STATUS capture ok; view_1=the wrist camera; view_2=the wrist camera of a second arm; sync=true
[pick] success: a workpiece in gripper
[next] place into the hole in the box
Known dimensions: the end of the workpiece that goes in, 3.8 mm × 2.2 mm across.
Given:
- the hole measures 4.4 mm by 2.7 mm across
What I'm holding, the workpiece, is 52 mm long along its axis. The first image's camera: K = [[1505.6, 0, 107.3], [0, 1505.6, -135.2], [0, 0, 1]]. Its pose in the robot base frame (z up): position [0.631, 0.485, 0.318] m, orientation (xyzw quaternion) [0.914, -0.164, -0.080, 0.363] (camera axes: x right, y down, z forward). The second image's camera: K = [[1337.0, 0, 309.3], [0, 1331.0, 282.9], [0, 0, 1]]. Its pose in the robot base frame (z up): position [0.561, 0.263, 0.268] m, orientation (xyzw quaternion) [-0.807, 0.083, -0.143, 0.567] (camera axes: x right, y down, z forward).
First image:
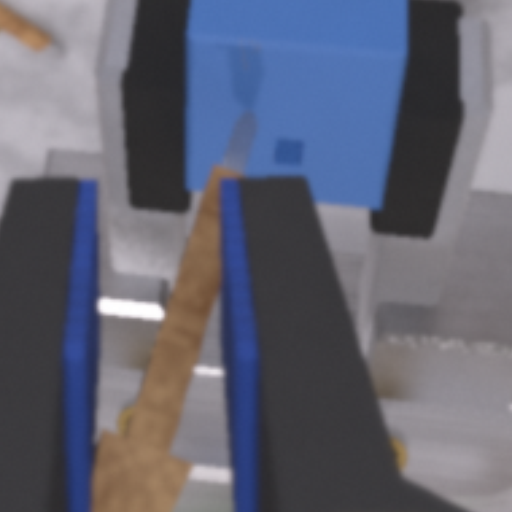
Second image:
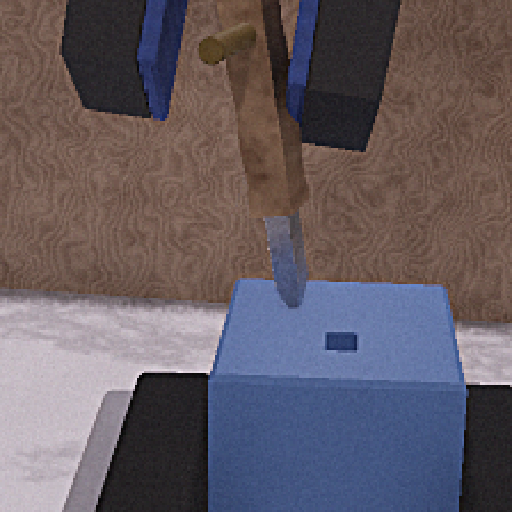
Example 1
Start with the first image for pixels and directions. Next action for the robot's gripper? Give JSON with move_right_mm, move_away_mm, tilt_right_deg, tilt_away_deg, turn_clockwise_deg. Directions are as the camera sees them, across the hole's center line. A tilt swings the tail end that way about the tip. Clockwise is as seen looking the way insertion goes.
{"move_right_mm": 4.2, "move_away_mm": 6.5, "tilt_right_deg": 10, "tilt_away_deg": 2, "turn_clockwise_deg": -11}

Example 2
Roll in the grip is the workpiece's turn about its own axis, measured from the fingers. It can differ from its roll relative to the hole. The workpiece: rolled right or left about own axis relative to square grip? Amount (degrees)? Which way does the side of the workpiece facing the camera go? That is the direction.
Unclear from this view: somewhere between 11.0° left and 17.0° right. A closer look or another angle would help.

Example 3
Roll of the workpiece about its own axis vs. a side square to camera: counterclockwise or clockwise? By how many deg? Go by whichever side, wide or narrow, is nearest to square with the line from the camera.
Can't tell exactly from this view: somewhere between 12.0° clockwise and 17.0° counterclockwise. A closer look or another angle would help.
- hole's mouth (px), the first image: [288, 152]
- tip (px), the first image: [248, 116]
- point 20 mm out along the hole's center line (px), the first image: [277, 332]
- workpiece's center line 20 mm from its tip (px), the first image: [195, 287]
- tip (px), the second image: [295, 305]
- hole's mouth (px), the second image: [341, 341]
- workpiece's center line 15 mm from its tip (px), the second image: [270, 142]
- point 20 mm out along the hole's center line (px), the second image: [349, 109]
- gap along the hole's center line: 0.0008 m
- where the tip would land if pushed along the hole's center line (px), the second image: [295, 314]
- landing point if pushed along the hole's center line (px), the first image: [249, 109]
